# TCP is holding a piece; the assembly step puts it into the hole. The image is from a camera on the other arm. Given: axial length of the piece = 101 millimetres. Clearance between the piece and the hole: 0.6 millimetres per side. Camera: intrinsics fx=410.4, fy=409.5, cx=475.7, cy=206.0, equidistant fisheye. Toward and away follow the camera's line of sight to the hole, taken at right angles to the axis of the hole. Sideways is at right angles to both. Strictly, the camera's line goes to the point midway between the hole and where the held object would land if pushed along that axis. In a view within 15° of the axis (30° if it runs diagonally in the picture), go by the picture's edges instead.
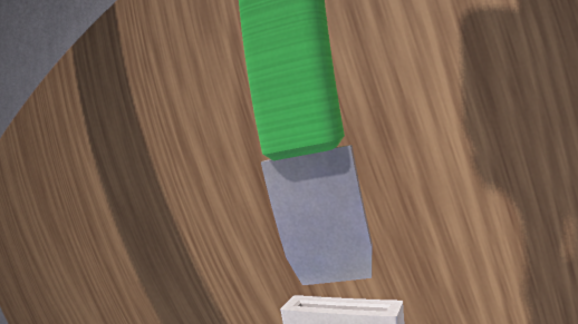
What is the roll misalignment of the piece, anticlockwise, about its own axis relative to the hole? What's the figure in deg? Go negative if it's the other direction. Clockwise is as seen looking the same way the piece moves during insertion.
3
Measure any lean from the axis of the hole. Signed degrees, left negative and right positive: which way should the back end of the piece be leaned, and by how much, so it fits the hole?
+9°
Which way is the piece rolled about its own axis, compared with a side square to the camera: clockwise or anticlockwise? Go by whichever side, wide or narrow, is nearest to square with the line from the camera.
Clockwise
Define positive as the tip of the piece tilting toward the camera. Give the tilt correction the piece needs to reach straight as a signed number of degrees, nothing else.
5
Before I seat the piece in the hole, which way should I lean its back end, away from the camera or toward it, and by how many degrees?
Away from the camera, by 5 degrees.
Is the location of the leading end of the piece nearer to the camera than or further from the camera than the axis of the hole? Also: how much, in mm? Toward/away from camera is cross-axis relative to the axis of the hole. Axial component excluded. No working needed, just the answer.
Further, 2.0 mm
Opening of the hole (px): (341, 305)
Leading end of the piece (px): (336, 281)
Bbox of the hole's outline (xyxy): [296, 300, 387, 310]
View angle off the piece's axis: 65°
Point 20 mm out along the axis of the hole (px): (333, 225)
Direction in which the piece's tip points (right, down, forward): [0.12, 0.94, 0.31]
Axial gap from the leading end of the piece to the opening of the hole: 5.7 mm
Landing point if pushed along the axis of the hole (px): (338, 302)
